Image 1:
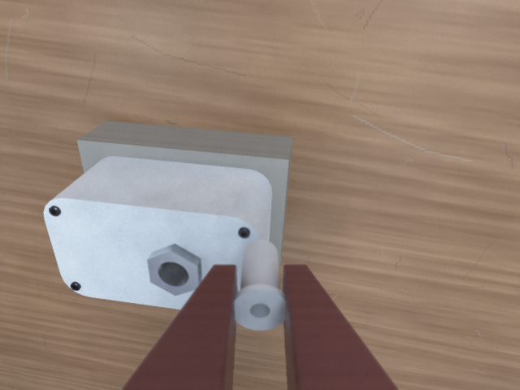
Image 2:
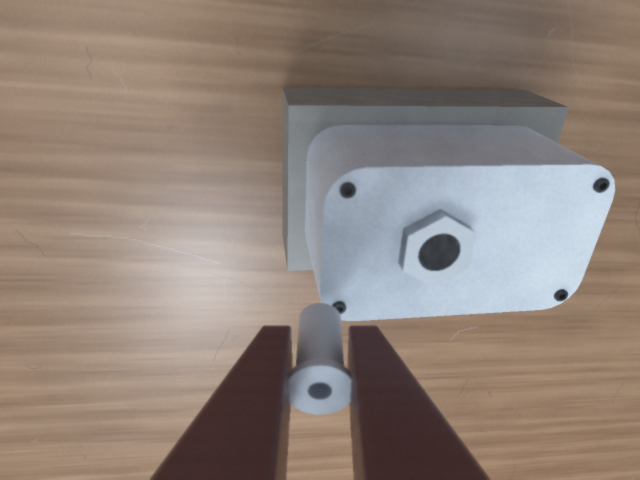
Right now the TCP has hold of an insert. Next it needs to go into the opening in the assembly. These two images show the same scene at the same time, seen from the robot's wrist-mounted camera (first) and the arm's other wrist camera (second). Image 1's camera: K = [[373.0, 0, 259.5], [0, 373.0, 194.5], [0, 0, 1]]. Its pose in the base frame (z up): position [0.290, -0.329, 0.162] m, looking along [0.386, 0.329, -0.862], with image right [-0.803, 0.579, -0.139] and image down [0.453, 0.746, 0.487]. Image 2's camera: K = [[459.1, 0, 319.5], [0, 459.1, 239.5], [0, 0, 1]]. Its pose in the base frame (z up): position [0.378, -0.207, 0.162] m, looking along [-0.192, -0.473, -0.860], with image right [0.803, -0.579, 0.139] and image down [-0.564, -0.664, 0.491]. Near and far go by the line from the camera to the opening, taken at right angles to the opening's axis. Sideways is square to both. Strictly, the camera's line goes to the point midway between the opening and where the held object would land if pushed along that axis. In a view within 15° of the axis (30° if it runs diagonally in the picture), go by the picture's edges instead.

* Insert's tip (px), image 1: (260, 253)
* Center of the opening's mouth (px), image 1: (173, 274)
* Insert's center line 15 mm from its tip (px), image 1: (260, 287)
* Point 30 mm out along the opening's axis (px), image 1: (137, 345)
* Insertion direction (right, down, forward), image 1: [0.14, -0.49, 0.86]
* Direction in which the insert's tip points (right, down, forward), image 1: [0.00, -0.49, 0.87]
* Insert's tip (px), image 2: (319, 319)
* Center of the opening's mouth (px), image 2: (439, 252)
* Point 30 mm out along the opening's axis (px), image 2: (493, 329)
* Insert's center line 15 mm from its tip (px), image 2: (319, 361)
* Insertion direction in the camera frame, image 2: [-0.14, -0.49, 0.86]
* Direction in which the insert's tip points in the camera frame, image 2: [0.00, -0.49, 0.87]
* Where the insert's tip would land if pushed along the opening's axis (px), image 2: (318, 311)
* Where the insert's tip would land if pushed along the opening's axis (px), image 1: (261, 246)

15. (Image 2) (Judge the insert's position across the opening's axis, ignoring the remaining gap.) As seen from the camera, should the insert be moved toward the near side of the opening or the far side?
near

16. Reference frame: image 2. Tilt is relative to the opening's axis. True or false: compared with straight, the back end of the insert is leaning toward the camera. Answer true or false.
true

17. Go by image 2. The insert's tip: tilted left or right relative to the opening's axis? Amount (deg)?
7° right

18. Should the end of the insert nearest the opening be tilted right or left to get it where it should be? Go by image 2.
left
